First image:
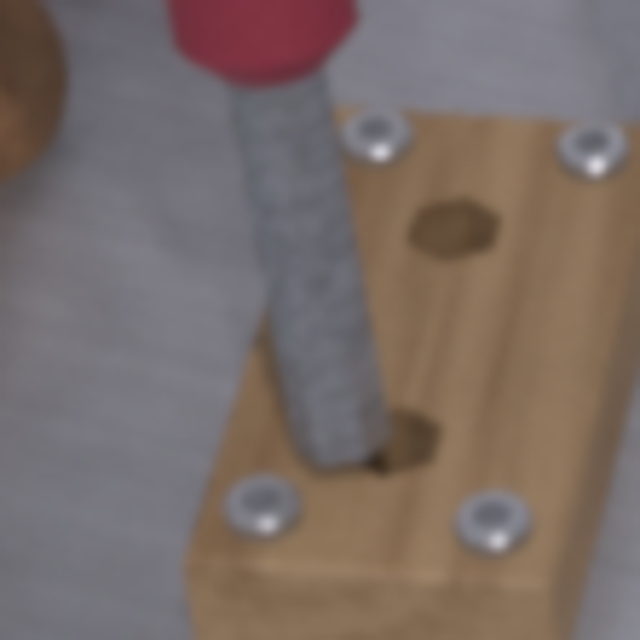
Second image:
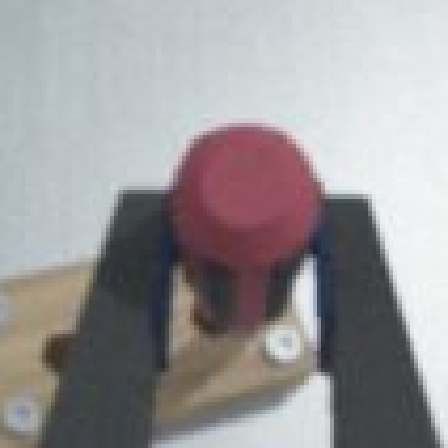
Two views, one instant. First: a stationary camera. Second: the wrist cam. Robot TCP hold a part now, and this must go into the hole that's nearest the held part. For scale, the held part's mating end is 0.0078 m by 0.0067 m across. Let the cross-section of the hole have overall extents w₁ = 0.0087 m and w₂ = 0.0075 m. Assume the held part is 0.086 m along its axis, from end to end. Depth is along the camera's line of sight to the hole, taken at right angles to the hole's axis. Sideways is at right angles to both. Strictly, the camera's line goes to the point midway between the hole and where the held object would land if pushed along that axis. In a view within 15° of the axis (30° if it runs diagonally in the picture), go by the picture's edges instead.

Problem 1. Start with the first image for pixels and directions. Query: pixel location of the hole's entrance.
(393, 441)
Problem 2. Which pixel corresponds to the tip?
(344, 447)
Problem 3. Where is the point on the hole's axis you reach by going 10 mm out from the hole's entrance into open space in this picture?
(380, 348)
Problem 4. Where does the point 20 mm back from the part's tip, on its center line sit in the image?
(303, 223)
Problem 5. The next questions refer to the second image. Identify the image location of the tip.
(243, 320)
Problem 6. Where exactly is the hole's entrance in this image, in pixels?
(213, 315)
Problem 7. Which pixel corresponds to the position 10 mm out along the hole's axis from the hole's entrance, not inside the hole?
(223, 295)
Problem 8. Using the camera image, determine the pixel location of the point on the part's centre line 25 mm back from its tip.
(243, 295)
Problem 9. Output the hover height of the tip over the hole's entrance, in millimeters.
2.7 mm
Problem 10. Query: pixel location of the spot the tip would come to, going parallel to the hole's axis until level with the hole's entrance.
(240, 325)
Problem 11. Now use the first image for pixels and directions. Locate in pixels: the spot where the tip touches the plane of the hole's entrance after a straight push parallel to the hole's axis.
(348, 472)
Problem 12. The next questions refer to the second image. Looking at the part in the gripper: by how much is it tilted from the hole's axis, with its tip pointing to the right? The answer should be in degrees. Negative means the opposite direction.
5
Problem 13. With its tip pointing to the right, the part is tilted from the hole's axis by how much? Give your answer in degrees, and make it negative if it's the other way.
5
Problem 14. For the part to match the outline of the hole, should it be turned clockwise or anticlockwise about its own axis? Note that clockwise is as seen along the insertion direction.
anticlockwise
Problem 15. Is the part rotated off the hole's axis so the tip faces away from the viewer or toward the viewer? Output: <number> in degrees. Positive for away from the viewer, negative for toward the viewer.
14
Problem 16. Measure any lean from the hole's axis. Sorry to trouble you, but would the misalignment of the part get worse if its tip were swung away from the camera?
Yes
